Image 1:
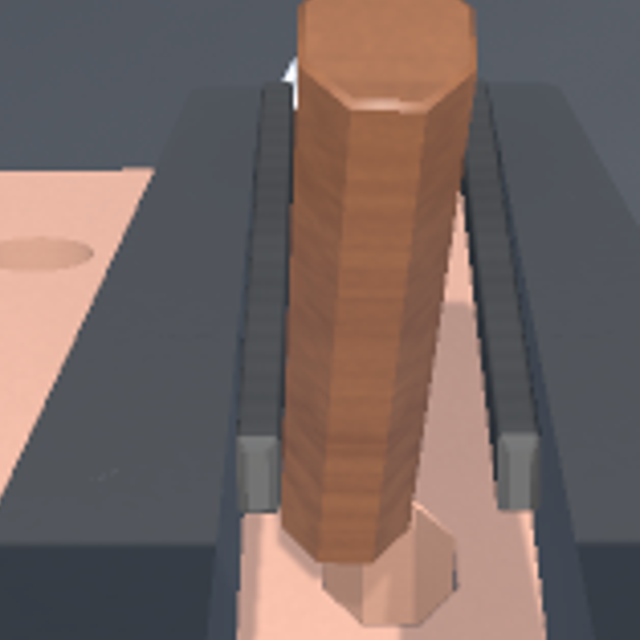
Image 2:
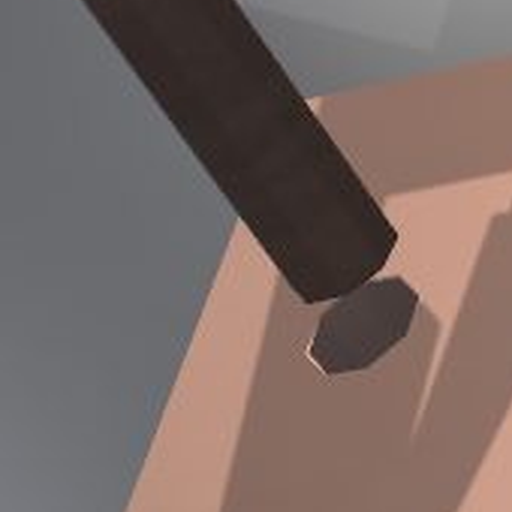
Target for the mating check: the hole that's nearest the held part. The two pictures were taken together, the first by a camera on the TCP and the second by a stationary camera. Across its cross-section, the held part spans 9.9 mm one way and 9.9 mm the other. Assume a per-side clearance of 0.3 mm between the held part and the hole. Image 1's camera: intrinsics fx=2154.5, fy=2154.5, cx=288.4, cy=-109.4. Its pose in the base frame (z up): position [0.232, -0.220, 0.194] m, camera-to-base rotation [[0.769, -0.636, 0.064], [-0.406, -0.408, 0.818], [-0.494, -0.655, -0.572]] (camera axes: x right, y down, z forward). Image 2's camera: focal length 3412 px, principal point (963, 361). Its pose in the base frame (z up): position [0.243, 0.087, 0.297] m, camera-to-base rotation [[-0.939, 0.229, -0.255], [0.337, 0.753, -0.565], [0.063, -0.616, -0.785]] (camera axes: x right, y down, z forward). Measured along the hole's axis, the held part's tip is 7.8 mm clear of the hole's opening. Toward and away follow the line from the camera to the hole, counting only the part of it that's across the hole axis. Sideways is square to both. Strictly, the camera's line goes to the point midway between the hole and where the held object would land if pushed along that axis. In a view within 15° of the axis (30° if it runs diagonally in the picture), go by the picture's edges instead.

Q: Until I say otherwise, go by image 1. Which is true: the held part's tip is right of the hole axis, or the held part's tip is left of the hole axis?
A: left

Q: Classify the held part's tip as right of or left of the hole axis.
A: left

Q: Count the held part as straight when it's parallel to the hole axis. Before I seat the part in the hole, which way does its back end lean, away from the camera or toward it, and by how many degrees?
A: Toward the camera, by 8.4 degrees.

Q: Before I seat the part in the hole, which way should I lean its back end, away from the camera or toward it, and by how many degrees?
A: Away from the camera, by 8.4 degrees.

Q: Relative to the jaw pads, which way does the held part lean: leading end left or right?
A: left

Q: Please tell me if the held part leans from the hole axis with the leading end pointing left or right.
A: left
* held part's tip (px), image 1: (344, 503)
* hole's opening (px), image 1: (389, 562)
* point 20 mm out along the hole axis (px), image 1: (390, 414)
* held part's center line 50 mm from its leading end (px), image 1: (377, 146)
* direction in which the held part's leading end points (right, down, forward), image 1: [-0.02, 0.64, 0.77]
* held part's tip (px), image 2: (347, 265)
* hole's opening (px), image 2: (362, 324)
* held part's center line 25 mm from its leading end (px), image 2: (190, 44)
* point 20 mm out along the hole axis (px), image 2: (239, 177)
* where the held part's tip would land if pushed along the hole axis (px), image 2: (394, 321)
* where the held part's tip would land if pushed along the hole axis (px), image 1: (345, 558)

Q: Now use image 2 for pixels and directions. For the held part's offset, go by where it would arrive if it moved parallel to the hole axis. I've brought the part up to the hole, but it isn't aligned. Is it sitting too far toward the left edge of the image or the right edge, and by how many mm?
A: The right edge, 2 mm
